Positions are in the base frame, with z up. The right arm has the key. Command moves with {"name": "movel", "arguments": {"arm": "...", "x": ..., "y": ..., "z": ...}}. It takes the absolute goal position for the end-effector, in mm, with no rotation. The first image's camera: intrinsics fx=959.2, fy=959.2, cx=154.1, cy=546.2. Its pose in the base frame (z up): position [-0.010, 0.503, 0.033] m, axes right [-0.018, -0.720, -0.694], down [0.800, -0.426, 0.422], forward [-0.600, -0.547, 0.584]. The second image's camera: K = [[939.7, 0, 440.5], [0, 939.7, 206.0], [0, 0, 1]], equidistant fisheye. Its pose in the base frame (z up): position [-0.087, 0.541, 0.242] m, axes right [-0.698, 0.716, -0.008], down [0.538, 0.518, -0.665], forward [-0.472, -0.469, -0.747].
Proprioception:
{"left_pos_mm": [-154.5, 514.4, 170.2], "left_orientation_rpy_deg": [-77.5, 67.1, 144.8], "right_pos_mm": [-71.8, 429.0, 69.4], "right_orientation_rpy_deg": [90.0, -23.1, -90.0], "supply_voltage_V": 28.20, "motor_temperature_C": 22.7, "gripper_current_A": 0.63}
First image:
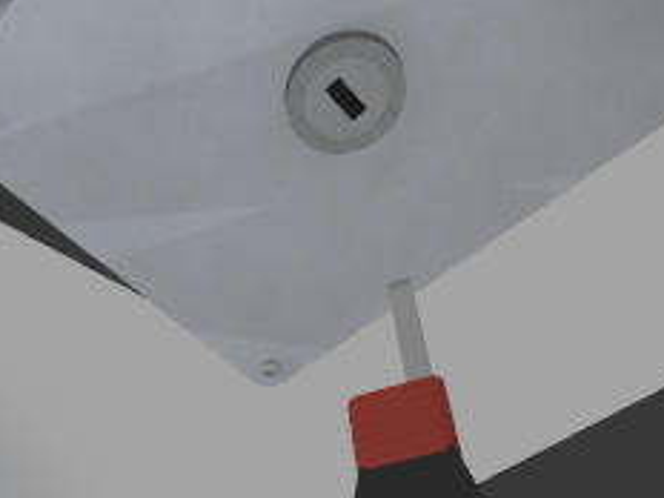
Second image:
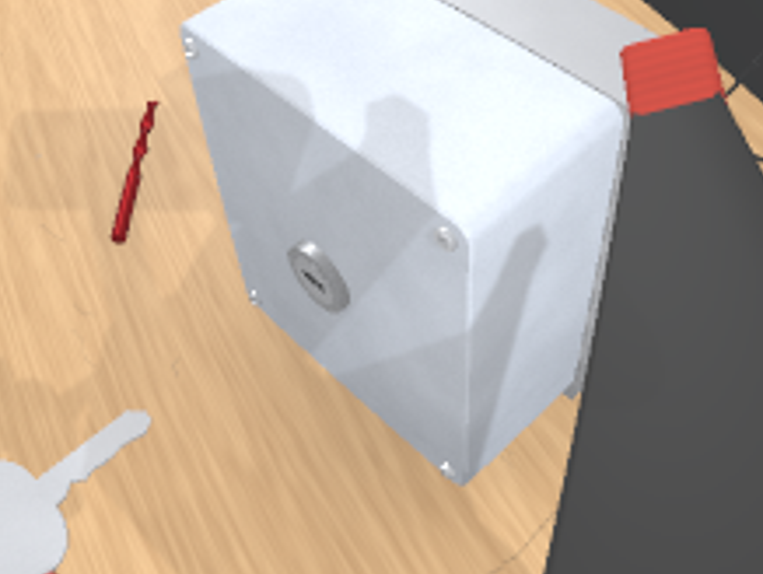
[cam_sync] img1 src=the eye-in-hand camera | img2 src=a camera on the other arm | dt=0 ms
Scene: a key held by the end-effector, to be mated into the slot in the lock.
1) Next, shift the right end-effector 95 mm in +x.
{"name": "movel", "arguments": {"arm": "right", "x": 23.2, "y": 429.0, "z": 69.4}}
